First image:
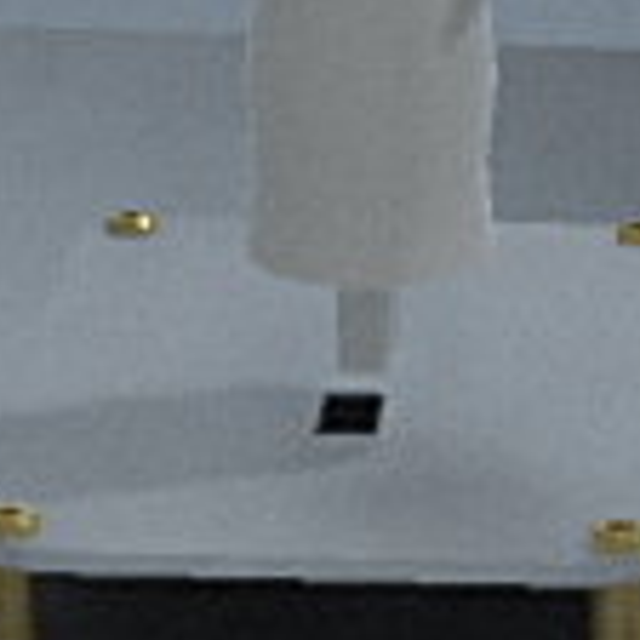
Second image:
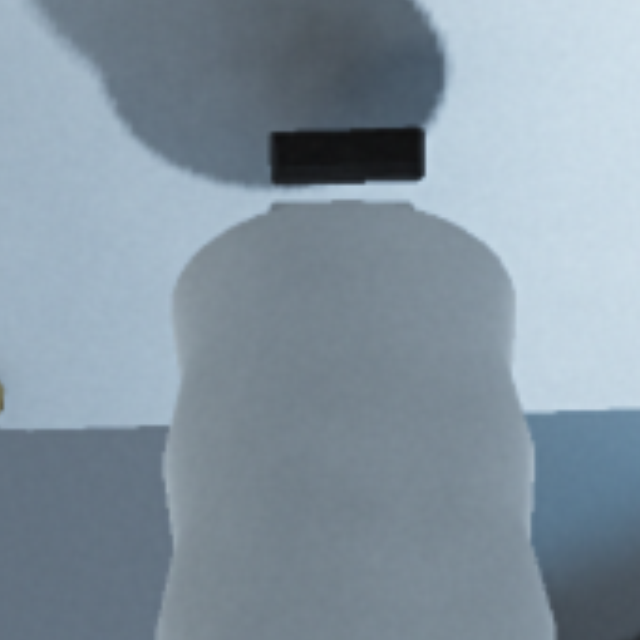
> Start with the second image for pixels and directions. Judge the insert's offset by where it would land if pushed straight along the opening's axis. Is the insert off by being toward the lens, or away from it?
Away from the lens, 1.8 mm.

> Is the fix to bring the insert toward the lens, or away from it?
Toward the lens, 1.8 mm.

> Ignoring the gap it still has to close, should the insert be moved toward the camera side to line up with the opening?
Yes

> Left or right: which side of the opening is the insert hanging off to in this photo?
left
